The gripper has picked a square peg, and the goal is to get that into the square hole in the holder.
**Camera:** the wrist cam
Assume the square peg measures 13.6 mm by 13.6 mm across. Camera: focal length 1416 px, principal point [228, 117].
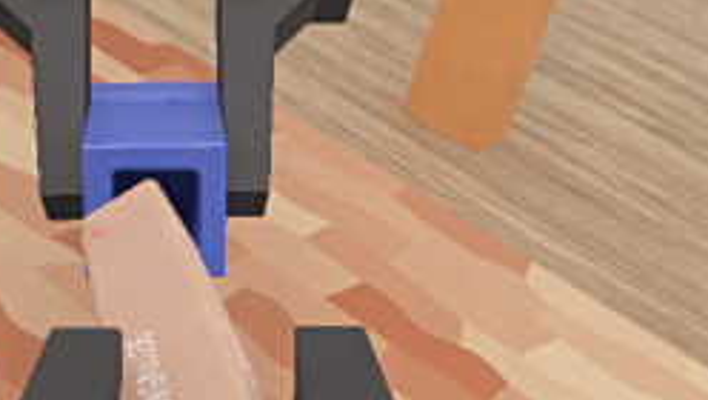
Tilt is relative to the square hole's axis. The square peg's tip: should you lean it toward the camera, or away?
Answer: toward
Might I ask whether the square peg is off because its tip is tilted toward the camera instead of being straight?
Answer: No
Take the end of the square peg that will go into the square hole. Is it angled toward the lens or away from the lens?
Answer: Away from the lens
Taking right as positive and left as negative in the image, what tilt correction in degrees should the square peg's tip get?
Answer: 5.9°
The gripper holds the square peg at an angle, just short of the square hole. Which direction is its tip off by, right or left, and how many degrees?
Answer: Left, 5.9 degrees
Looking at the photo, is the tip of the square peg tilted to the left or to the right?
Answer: To the left.
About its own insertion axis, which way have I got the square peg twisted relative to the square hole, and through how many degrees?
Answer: Counterclockwise, through 29.3 degrees.
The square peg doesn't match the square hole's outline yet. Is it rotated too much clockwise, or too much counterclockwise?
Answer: It's rotated too much counterclockwise.
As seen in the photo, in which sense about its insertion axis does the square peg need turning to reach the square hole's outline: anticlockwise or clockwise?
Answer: clockwise
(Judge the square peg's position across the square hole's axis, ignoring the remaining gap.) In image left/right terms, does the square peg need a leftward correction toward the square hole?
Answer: No
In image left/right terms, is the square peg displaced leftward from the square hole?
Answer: Yes
